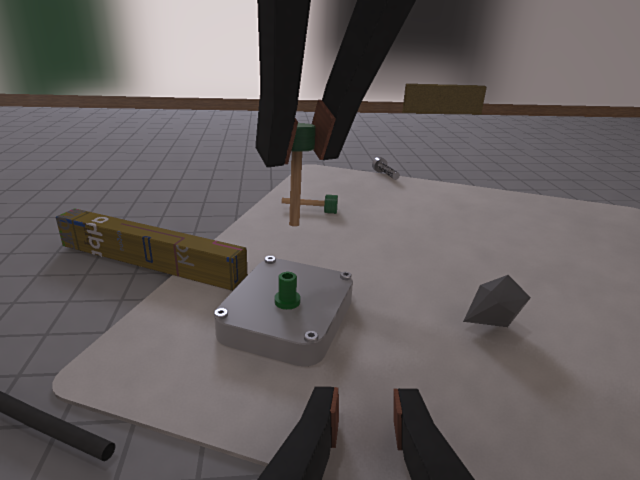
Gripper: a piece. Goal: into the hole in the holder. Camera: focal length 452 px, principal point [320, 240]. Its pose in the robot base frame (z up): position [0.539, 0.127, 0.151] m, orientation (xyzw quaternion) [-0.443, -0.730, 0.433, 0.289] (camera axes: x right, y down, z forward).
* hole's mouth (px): [287, 276]
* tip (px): [294, 224]
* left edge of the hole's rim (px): [281, 276]
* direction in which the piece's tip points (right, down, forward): [-0.06, 0.93, 0.37]
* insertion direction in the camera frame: [-0.04, 0.89, 0.46]

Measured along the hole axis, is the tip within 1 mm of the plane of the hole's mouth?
no
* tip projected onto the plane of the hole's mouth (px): [293, 278]
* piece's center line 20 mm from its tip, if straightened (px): [294, 184]

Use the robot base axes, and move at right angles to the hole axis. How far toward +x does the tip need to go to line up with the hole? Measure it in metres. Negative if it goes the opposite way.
-0.0005

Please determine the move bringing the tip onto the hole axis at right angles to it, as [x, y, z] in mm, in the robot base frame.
[-0.5, -3.7, 0.0]

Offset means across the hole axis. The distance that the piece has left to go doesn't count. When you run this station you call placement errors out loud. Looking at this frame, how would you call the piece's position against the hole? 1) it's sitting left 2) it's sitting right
2

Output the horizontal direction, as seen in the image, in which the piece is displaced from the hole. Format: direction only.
right

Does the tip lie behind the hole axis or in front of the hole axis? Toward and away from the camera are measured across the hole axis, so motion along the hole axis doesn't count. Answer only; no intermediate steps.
in front

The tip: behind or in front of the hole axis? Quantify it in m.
in front, 0.0023 m

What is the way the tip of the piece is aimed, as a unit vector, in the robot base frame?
[0.10, 0.03, -0.99]

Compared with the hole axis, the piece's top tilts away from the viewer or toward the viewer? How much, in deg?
away, 5.7°

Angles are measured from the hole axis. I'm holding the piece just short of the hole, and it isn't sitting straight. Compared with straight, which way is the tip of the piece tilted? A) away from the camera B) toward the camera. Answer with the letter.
B

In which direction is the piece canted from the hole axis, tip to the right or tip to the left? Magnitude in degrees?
left, 1.3°

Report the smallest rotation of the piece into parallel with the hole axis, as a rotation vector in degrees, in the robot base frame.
[-2, 6, 0]
